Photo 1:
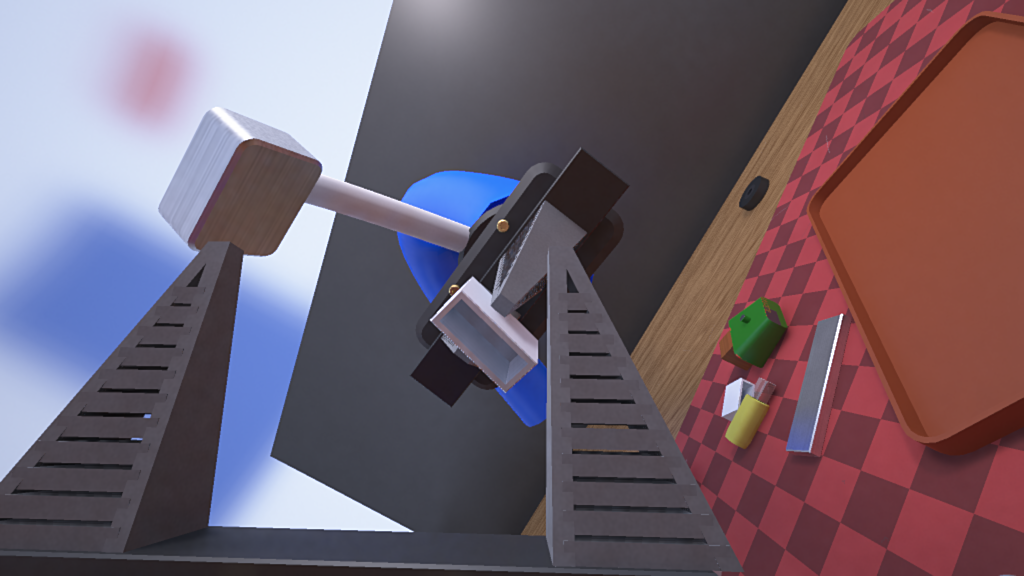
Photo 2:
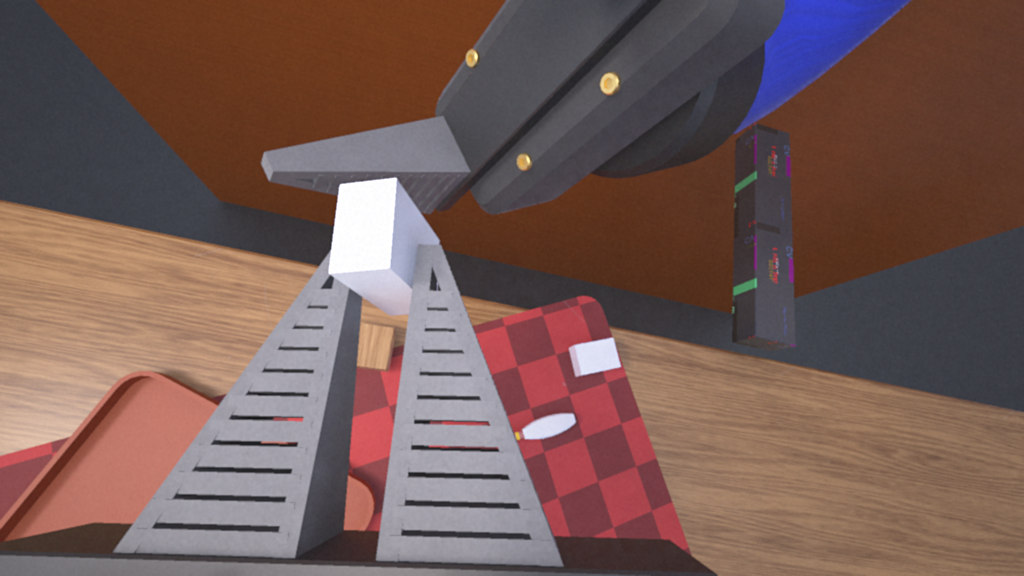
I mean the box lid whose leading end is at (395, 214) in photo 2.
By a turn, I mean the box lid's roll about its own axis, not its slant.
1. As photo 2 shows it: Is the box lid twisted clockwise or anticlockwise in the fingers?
Anticlockwise
